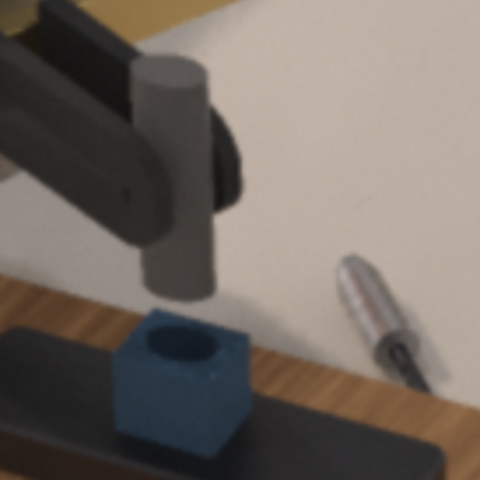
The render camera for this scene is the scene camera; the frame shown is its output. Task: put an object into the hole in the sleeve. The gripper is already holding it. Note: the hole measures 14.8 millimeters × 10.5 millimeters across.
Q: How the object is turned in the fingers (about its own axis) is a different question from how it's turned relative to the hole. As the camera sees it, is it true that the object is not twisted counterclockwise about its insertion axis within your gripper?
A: No
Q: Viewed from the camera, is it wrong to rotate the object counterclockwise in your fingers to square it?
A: Yes
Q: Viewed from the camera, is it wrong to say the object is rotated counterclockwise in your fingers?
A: No
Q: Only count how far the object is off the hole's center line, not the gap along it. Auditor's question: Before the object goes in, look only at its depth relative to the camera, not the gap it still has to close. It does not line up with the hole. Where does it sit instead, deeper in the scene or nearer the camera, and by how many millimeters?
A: Nearer the camera, 5.0 mm
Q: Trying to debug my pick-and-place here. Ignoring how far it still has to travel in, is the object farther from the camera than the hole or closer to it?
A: Closer
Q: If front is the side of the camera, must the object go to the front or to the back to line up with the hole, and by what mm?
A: To the back, 5.0 mm.
